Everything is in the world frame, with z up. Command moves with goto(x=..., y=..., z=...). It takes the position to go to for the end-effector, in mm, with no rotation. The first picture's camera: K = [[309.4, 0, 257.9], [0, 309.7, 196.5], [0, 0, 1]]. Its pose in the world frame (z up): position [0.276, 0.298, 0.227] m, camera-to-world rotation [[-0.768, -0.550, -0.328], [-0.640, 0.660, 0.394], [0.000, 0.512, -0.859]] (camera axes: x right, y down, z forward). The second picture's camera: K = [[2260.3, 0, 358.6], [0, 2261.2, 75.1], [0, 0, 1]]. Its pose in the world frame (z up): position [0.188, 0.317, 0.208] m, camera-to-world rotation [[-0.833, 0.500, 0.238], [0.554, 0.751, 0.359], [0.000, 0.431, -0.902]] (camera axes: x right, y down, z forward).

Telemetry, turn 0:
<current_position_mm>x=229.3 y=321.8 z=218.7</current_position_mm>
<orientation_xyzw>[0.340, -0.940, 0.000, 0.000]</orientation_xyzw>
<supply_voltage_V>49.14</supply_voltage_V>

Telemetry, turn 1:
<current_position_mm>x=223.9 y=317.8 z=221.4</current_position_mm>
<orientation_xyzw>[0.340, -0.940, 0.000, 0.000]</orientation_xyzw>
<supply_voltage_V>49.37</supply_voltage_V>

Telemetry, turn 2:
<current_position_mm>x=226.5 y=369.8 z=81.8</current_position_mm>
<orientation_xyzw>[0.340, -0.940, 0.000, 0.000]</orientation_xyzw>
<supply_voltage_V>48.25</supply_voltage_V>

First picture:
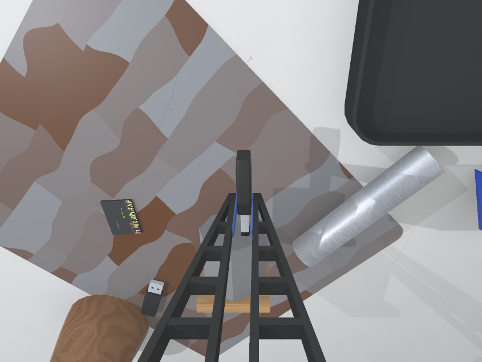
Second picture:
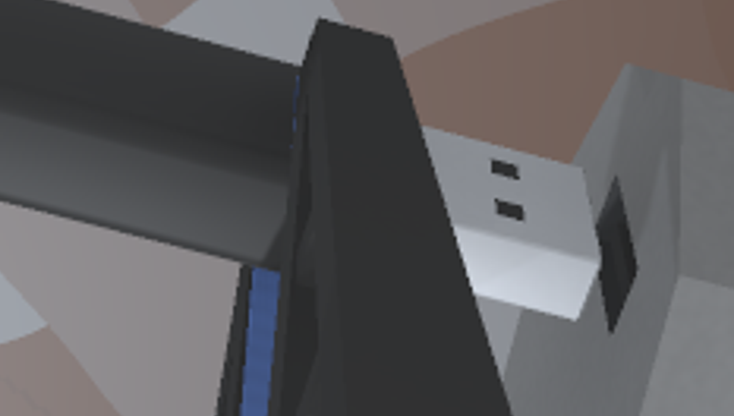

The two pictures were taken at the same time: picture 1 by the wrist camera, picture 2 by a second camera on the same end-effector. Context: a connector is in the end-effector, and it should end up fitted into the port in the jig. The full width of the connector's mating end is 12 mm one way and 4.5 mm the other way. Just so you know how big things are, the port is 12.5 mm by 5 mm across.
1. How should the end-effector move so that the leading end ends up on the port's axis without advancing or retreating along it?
goto(x=226.5, y=369.8, z=82.0)
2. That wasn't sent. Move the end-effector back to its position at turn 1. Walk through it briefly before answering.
Now at x=226.5 y=369.8 z=81.8
Move by x=-2.6 y=-52.0 z=139.6
x: 226.5 - 2.6 = 223.9
y: 369.8 - 52.0 = 317.8
z: 81.8 + 139.6 = 221.4
So: goto(x=223.9, y=317.8, z=221.4)
